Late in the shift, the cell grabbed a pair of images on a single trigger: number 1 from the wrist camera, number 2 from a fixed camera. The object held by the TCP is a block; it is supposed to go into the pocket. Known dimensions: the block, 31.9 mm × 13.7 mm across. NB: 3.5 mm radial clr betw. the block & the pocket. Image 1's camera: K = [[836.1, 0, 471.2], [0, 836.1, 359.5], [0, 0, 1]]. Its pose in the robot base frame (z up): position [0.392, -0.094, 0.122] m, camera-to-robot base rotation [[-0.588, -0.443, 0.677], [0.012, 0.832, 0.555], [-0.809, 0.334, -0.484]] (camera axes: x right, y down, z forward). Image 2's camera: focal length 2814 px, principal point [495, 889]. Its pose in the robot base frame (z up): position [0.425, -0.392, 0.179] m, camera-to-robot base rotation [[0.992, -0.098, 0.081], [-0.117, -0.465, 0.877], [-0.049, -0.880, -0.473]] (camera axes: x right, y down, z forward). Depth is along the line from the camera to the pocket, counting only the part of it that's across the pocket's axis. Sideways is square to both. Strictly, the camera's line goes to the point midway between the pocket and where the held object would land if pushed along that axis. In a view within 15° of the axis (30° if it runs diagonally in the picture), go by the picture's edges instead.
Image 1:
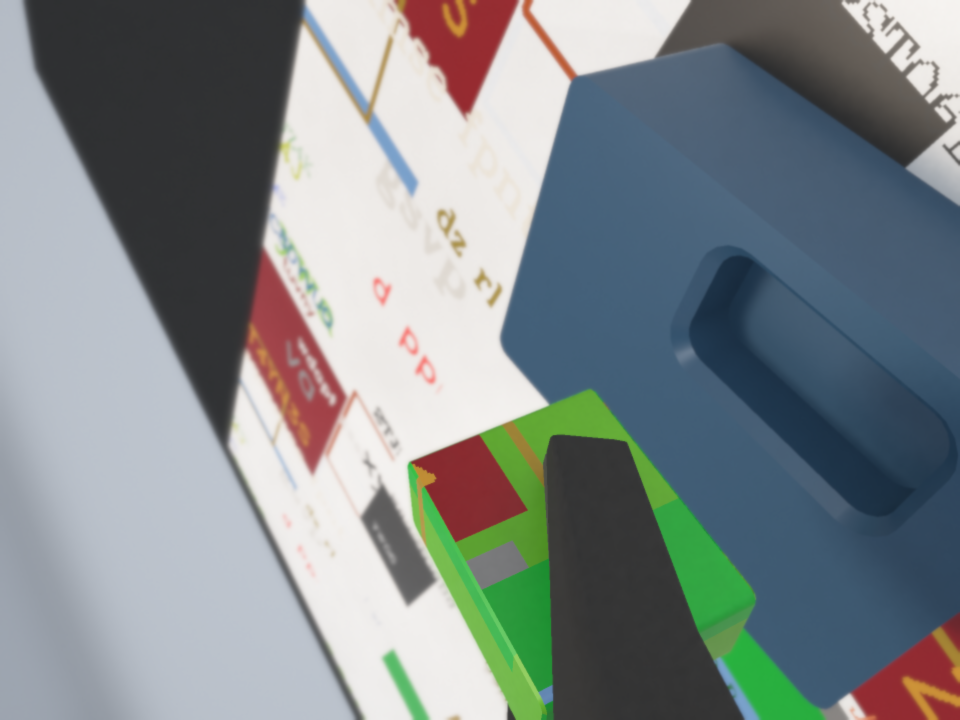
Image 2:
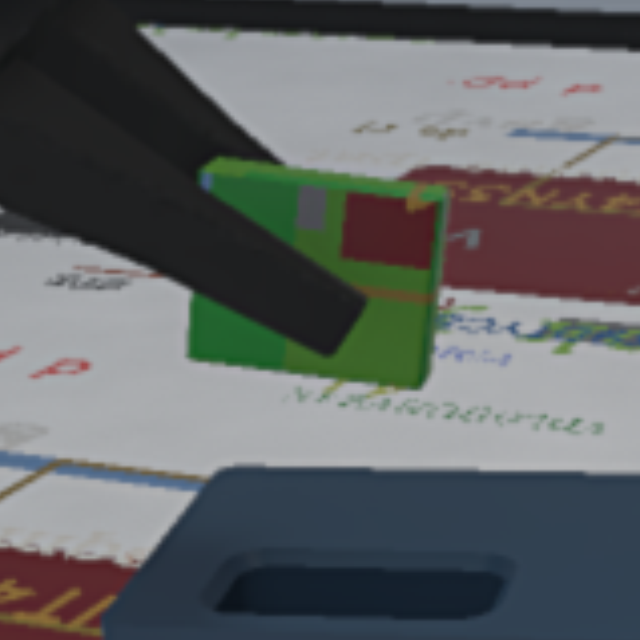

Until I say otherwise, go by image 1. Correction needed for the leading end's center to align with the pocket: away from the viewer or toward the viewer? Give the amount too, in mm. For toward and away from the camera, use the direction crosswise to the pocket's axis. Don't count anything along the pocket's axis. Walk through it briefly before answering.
Image 1: leading end at [657, 512], pocket at [793, 388]
Image 2: leading end at [310, 366], pocket at [358, 582]
Let g be the gap along the axis, d the offset away from image 1's camera, and s the offset downward in image 1
s ≈ 4.8 mm
In image 1 it looks 20.5 mm out along the axis: 0.68 g + 0.73 d - 0.02 s = 20.5
In image 2 it looks 29.3 mm out along the axis: 0.93 g + 0.31 d + 0.2 s = 29.3
Solving: g = 30.6 mm, d = -0.2 mm
So: 0.2 mm away
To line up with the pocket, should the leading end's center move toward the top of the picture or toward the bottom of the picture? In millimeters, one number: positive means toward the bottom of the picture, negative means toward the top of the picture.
-4.8
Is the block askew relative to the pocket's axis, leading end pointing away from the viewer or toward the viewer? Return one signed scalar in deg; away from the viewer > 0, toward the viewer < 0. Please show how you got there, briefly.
Leading end at [657, 512]
20 mm back along its center line: [507, 582]
If it were straight, that would be at [525, 592]
The difference has a component of 14.1 px away from the viewer
At about 3.89 px/mm, that's 14.1 / 3.89 = 3.6 mm
Its rear end leans asin(3.6 / 20) = 10° that way, so its leading end points toward the viewer
So: -10
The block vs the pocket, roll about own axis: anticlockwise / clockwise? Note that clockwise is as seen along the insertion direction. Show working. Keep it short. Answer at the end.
Across its leading end, its midline runs from [585, 418] to [745, 627]
Matched to the pocket, that would run from [587, 410] to [741, 633]
So it's rolled about 6° anticlockwise
So: Anticlockwise
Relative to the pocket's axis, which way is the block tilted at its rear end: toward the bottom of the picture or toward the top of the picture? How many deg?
5 deg up
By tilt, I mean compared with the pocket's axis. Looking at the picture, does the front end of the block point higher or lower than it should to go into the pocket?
lower
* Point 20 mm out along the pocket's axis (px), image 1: [694, 444]
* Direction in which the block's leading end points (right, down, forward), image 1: [0.89, -0.33, 0.30]
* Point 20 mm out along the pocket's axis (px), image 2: [348, 445]
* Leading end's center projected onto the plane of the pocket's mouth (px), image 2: [327, 579]
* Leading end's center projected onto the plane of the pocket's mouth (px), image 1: [816, 416]
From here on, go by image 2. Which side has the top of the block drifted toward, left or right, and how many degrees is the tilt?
Right, 10°
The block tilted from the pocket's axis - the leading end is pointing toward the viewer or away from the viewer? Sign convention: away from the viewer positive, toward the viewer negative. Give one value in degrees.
-6
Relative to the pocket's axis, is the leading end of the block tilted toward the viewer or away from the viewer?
Toward
